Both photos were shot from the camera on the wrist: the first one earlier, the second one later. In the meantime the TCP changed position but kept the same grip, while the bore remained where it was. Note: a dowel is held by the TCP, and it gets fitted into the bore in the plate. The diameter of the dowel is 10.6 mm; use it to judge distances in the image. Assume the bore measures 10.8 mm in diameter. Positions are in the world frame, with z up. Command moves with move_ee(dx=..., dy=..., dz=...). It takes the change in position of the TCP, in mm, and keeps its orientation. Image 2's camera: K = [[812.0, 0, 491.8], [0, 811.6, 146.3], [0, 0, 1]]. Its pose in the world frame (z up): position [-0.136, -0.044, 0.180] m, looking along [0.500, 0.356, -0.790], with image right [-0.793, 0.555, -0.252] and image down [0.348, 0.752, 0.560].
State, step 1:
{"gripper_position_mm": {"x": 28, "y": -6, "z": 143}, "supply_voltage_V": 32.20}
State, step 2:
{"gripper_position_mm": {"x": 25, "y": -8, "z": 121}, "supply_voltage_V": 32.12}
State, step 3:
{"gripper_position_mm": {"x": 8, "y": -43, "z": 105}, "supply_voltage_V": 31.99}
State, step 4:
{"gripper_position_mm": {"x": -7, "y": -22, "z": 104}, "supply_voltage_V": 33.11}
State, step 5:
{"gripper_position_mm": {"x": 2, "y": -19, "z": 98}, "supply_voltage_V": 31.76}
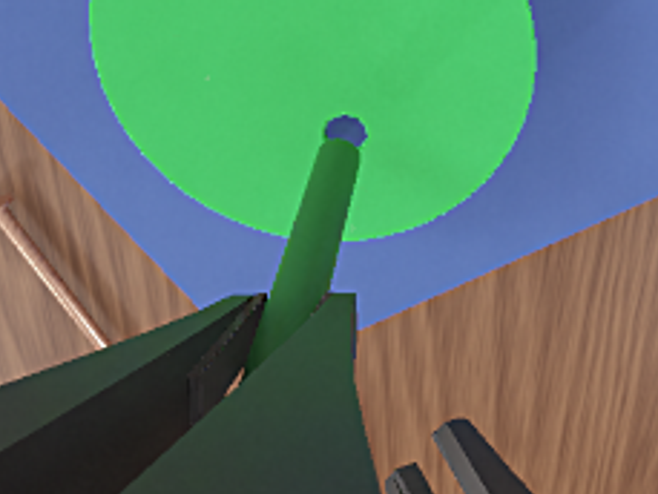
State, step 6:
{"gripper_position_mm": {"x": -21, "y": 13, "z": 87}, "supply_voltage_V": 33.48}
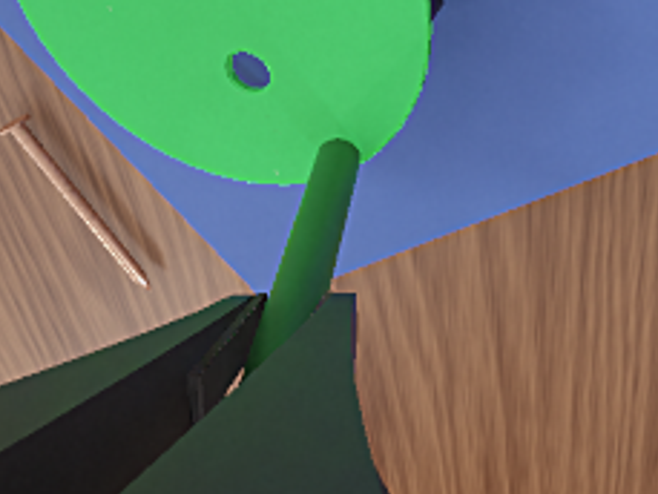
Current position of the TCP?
{"x": -21, "y": 13, "z": 87}

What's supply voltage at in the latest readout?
33.48 V
